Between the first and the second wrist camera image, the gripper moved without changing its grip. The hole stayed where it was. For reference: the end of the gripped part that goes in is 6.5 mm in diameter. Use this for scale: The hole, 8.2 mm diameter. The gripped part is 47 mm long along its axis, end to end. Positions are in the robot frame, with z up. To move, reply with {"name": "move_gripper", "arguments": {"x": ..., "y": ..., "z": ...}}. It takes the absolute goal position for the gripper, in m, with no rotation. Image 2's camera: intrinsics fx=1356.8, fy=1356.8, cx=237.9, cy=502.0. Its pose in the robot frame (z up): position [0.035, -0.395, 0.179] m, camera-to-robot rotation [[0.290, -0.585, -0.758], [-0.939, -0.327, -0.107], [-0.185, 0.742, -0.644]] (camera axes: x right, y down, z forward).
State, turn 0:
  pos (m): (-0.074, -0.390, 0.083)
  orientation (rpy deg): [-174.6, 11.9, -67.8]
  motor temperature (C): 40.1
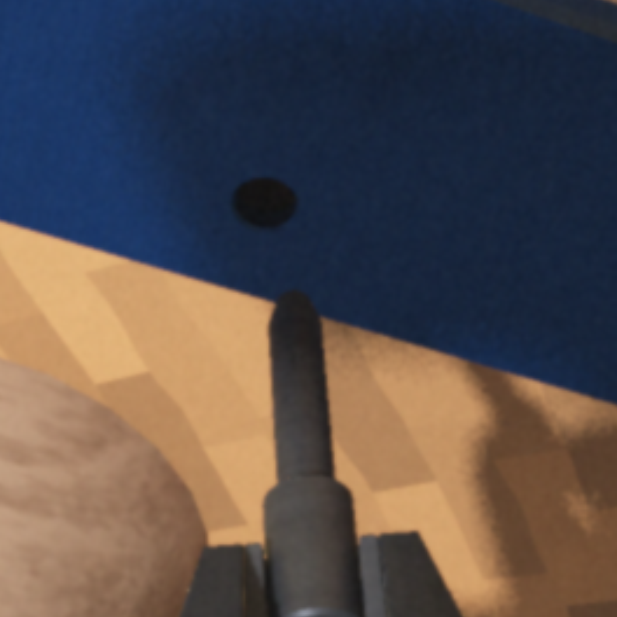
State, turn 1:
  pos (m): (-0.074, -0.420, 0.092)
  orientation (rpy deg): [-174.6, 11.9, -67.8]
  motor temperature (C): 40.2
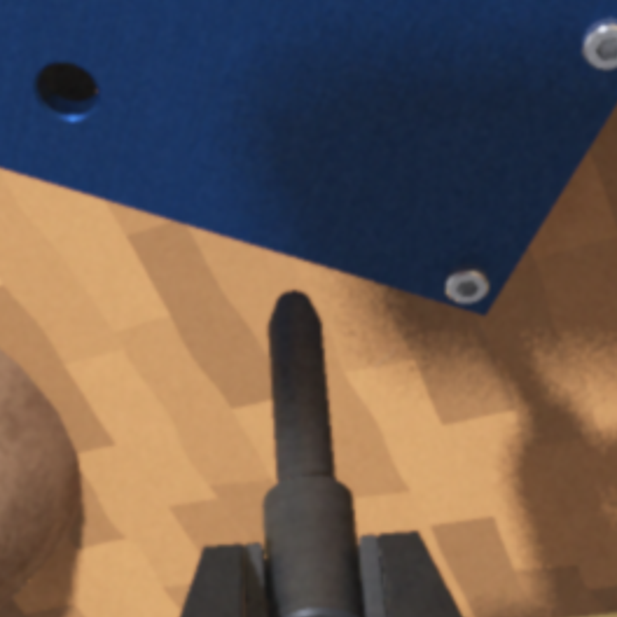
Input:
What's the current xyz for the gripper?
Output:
(-0.074, -0.420, 0.092)
